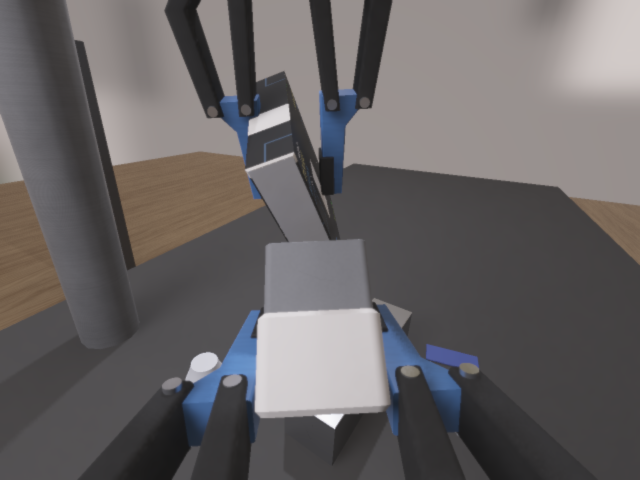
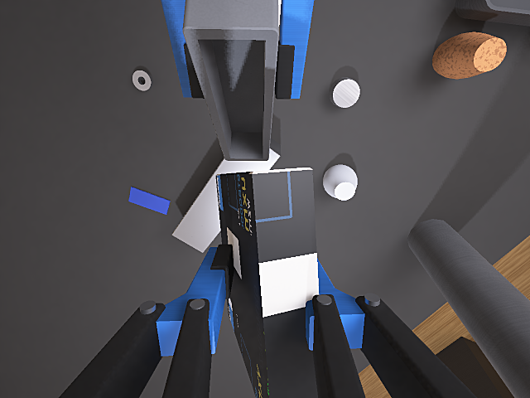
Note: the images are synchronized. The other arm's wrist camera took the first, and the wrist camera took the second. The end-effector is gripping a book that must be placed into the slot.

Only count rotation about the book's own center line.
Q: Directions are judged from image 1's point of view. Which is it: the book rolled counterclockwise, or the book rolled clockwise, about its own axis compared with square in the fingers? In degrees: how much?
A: 16° counterclockwise

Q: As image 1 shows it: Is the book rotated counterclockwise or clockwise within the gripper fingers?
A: Counterclockwise

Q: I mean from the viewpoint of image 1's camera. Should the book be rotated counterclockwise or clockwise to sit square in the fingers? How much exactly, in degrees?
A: 16° clockwise
